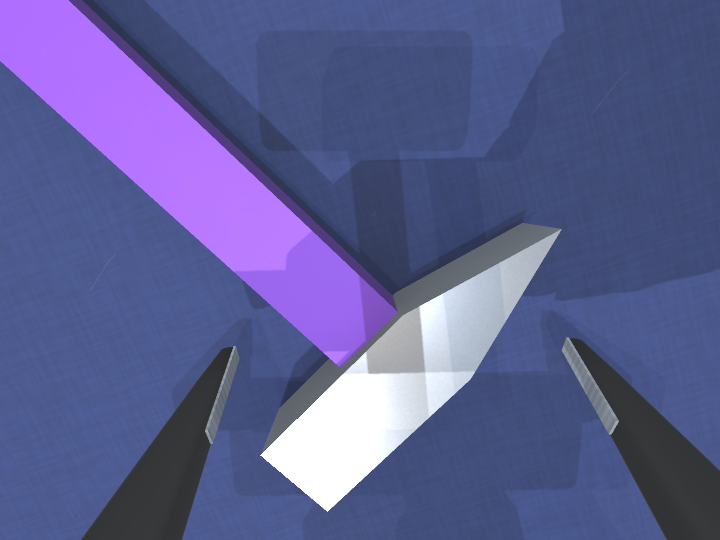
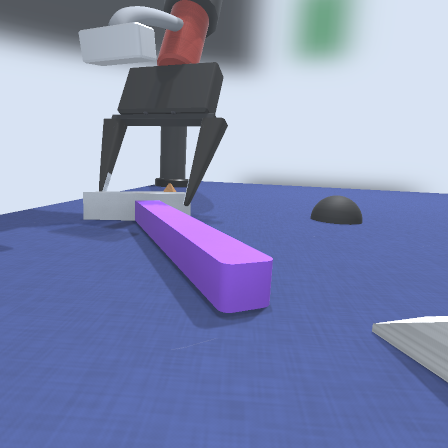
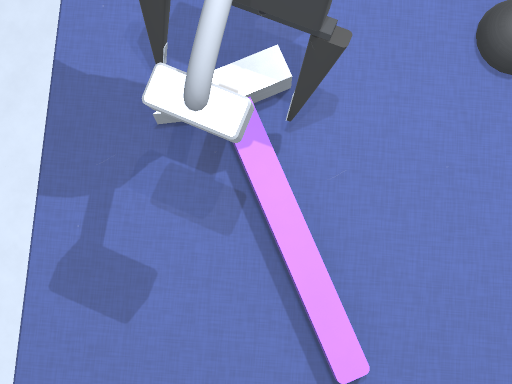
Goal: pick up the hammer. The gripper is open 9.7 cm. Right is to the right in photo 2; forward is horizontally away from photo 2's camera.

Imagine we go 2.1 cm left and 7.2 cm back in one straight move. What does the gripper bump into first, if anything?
The hammer
